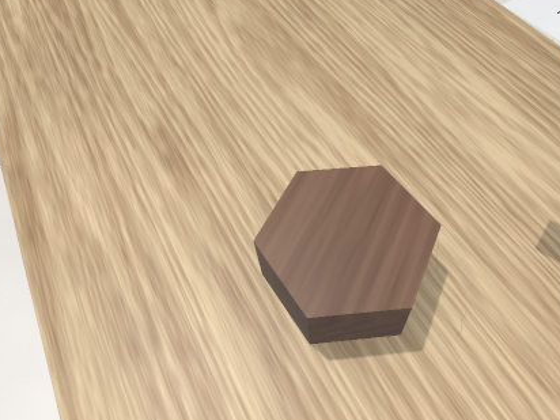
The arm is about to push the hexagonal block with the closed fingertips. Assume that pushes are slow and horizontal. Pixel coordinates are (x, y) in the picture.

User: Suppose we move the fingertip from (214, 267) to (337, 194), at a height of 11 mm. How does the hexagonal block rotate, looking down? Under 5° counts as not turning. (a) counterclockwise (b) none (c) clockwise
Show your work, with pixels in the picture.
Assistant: In the picture, it goes mostly right.
The center of mass is at (347, 250).
The push's line passes above the center of mass.
Pushing right, above the center of mass, turns it clockwise.
Answer: c
